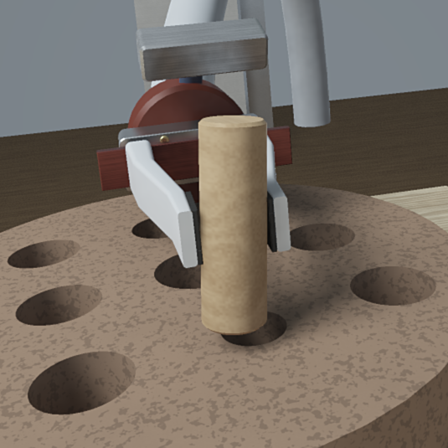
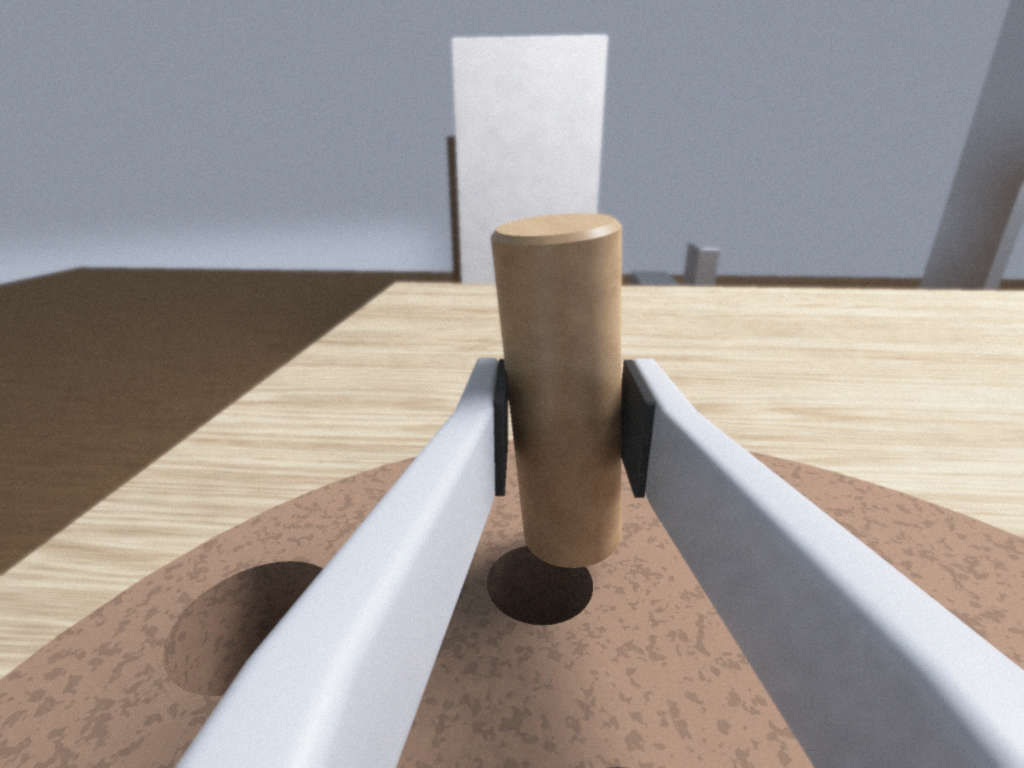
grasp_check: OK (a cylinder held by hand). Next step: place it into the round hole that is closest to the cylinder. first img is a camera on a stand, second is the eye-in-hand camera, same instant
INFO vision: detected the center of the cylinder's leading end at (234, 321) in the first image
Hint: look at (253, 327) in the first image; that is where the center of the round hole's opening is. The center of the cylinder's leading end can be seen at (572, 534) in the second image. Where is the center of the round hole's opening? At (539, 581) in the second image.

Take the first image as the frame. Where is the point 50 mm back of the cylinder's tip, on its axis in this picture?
(233, 200)

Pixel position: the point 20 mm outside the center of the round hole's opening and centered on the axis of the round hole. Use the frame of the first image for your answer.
(249, 283)

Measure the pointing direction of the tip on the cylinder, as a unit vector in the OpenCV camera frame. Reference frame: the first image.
[0.00, 0.99, 0.14]

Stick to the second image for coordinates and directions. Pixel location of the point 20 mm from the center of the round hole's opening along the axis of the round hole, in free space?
(541, 519)

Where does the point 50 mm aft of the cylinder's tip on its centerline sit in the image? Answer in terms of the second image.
(562, 367)

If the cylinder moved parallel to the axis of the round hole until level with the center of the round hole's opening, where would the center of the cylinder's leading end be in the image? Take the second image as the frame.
(570, 559)

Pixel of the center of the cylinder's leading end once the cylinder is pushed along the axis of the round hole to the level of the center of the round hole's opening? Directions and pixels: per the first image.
(236, 341)

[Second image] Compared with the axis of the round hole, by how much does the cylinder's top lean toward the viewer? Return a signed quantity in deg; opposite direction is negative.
4

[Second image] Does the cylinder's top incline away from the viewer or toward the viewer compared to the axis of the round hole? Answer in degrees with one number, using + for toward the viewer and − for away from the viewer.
4

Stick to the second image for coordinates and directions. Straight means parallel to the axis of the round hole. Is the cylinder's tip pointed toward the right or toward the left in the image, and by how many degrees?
Toward the right, 5°

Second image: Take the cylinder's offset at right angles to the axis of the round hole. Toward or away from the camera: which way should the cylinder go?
Toward the camera

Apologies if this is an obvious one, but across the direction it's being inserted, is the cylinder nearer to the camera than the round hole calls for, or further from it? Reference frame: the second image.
further

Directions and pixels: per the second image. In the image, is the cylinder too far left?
No

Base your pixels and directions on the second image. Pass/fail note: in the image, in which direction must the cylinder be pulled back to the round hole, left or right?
Left
